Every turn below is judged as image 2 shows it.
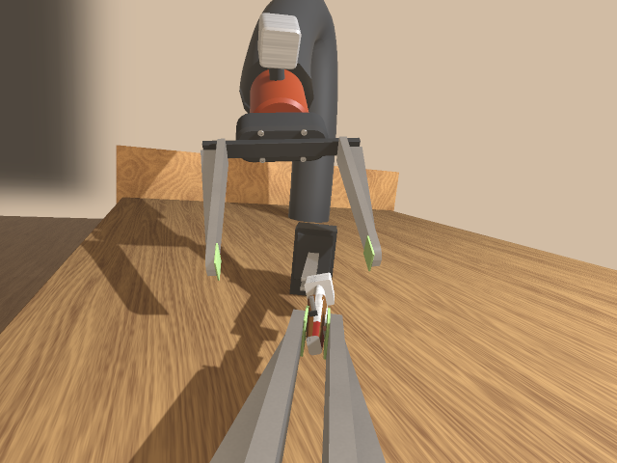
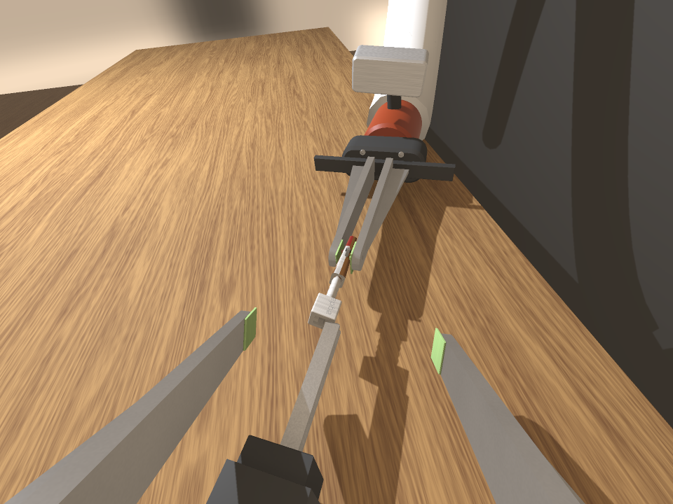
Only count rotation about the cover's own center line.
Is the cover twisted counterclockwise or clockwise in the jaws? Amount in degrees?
17° clockwise
